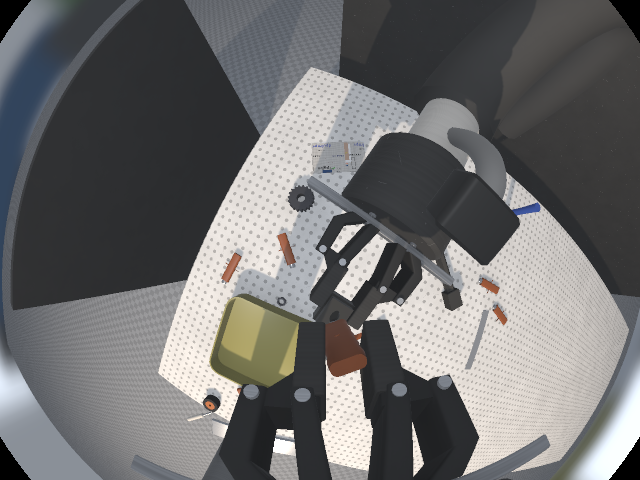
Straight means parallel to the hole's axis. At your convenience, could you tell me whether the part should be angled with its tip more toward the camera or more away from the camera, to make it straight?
Toward

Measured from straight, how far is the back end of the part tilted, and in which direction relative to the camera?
3°, toward the camera

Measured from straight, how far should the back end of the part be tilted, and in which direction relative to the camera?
3°, away from the camera

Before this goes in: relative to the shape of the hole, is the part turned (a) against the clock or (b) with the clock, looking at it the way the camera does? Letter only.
b

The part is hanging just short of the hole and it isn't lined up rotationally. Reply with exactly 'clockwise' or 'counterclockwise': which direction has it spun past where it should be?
clockwise

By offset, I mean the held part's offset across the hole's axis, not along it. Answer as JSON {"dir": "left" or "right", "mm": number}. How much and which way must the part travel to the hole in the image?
{"dir": "right", "mm": 2}

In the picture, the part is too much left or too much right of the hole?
Too much left

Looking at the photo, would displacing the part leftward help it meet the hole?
No

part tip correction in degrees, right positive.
3

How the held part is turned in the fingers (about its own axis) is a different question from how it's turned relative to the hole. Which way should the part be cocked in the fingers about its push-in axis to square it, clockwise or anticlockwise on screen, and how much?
clockwise, 19°

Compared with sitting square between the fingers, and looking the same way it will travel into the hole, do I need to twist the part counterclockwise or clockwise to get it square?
clockwise

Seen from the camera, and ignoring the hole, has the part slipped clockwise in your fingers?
No

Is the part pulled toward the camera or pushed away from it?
pulled

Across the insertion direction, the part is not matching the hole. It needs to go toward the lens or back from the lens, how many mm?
Back from the lens, 2 mm.

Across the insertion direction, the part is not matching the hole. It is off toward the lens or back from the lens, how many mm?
Toward the lens, 2 mm.
